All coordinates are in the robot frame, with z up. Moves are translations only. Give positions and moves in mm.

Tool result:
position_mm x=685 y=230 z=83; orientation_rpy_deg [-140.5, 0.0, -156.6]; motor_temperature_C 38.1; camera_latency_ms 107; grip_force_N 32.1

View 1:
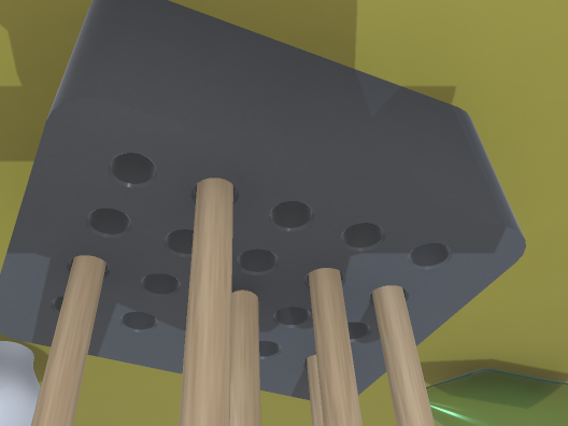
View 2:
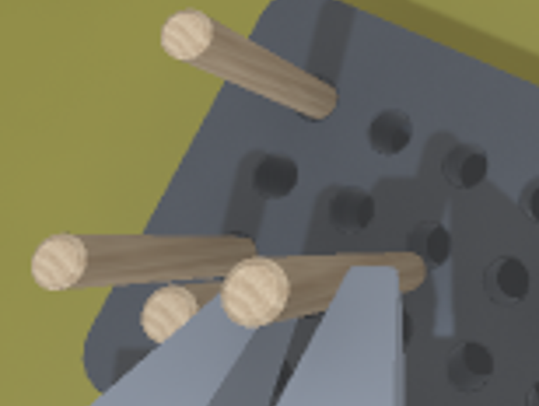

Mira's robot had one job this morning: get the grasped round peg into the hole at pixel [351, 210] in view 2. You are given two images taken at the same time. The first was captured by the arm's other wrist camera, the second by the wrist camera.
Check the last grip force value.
32.1 N

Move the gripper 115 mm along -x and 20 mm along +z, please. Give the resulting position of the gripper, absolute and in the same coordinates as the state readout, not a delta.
x=570 y=230 z=103
